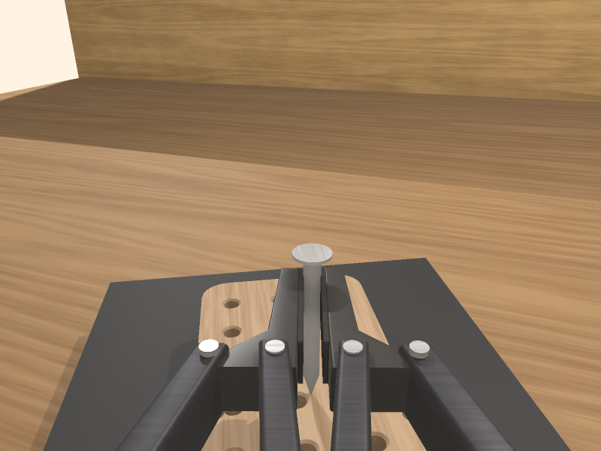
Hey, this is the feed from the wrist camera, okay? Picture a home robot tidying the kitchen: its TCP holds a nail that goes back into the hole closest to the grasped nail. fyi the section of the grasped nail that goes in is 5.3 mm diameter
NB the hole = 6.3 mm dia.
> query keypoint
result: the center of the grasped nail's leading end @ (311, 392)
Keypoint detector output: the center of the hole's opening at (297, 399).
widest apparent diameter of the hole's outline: 19 px
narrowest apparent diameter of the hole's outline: 14 px
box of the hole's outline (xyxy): [287, 393, 306, 406]
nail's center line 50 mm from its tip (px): (312, 259)
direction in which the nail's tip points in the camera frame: [0.00, 0.90, 0.43]
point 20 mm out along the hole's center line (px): (295, 349)
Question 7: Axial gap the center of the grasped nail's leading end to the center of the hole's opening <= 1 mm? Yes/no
yes
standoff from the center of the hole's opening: 0.2 mm
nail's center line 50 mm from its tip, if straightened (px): (309, 258)
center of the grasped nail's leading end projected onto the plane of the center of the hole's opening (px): (311, 393)
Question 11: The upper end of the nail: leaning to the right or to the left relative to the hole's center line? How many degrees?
right, 1 degree
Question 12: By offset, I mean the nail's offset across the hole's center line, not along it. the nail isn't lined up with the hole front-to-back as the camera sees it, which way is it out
back, away from the camera
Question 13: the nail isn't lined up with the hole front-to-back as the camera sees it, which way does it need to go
forward, toward the camera
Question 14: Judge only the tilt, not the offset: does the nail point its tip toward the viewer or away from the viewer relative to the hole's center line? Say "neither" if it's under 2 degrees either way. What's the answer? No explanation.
neither
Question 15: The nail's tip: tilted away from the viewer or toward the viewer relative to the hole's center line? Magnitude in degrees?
away, 1 degree
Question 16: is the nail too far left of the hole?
no
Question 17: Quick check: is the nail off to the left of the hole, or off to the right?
It's off to the right.
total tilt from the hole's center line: 2 degrees
